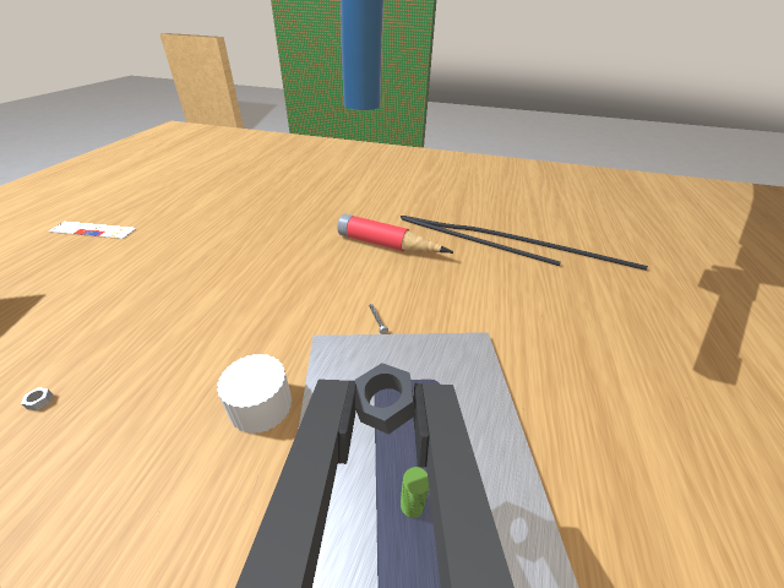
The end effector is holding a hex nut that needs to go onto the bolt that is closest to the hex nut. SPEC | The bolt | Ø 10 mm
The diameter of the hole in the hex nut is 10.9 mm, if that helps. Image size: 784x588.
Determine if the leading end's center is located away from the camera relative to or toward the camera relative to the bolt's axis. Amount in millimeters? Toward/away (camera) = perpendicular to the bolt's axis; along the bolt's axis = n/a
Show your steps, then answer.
Leading end at [387, 404], bolt at [416, 479]
Gap along the axis ≈ 39.8 mm
Pushed straight on, it lands at [384, 466]
Its miss has a component of 9.0 px away from the camera
Scale that way ≈ 2.79 px/mm
Offset = 9.0 / 2.79 = 3.2 mm
Final answer: away, 3.2 mm

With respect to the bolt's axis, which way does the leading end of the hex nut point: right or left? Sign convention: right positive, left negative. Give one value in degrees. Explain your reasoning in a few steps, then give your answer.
Leading end at [387, 404]
10 mm back along its center line: [382, 387]
If it were straight, that would be at [388, 384]
The difference has a component of 5.2 px left
At about 3.56 px/mm, that's 5.2 / 3.56 = 1.5 mm
Its tail end leans asin(1.5 / 10) = 9° that way, so its leading end points right
Final answer: 9

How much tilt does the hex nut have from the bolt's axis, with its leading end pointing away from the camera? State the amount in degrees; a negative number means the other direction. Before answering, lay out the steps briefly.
Leading end at [387, 404]
10 mm back along its center line: [382, 387]
If it were straight, that would be at [388, 384]
The difference has a component of 2.8 px toward the camera
At about 2.99 px/mm, that's 2.8 / 2.99 = 0.9 mm
Its tail end leans asin(0.9 / 10) = 5° that way, so its leading end points away from the camera
Final answer: 5
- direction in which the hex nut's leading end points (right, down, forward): [0.13, 0.71, 0.69]
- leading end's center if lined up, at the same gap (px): [427, 420]
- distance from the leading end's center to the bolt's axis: 12.6 mm
